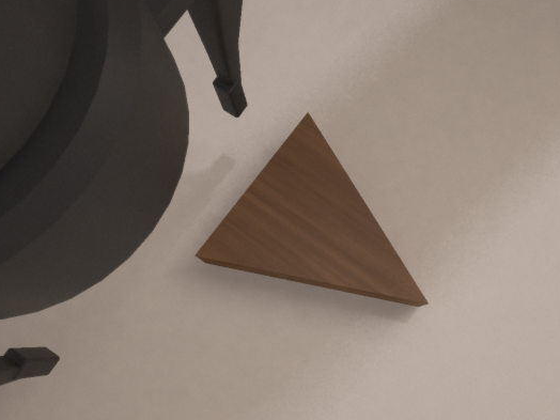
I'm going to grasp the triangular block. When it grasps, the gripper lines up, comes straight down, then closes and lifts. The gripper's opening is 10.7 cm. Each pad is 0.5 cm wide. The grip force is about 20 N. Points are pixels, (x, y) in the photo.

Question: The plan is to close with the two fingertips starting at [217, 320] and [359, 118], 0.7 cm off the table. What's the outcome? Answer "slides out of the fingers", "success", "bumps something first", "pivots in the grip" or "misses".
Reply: success
